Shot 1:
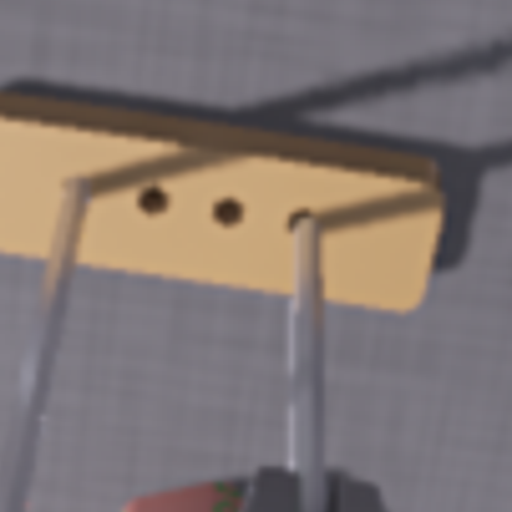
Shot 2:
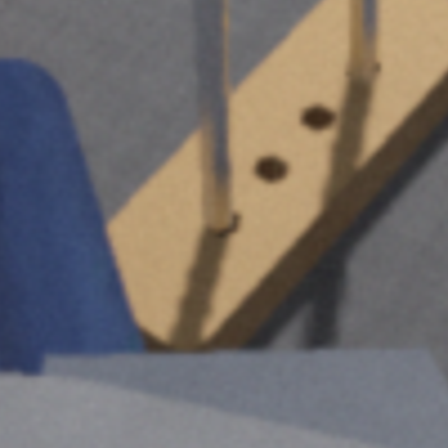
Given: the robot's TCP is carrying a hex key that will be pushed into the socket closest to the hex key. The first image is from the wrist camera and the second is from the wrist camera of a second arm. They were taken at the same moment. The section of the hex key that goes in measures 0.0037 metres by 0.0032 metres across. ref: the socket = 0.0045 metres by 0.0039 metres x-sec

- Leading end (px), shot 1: [308, 228]
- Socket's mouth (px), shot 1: [303, 223]
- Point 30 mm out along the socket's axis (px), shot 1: [301, 343]
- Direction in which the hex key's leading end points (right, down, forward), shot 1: [-0.04, -0.56, 0.83]
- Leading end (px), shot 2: [218, 219]
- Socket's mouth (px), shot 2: [222, 221]
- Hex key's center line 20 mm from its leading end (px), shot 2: [213, 101]
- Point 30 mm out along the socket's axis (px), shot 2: [216, 41]
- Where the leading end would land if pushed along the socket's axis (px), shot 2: [218, 224]
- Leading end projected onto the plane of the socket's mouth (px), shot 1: [308, 225]
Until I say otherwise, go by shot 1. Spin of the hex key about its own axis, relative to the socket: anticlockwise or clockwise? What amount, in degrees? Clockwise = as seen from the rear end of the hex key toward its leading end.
Unclear from this view: somewhere between 24° clockwise and 13° anticlockwise. A closer look or another angle would help.
